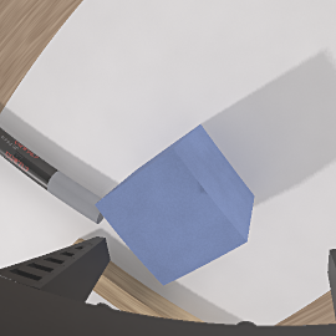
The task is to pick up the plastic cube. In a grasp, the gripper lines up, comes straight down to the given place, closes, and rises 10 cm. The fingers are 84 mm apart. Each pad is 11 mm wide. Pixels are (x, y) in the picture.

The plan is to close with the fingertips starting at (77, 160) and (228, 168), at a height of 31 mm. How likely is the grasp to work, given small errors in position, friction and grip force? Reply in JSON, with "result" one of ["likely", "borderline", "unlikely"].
{"result": "unlikely"}
